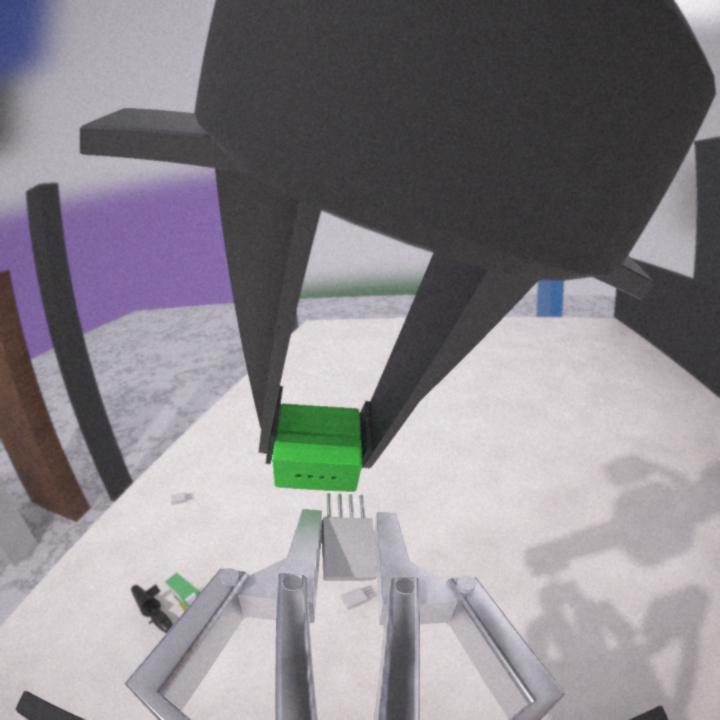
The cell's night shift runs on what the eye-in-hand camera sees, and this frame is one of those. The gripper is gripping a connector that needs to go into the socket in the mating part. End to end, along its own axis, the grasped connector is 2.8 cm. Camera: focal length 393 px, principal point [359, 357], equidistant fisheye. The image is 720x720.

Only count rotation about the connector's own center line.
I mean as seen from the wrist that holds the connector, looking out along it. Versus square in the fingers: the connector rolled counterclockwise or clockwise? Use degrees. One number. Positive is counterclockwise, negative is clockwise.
-11

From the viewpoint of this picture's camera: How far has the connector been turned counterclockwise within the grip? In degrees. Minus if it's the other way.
-11

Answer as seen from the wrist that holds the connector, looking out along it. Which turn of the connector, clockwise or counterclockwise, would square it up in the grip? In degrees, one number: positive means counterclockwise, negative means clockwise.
11

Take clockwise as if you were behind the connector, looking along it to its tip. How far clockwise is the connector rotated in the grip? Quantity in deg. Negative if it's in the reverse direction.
11
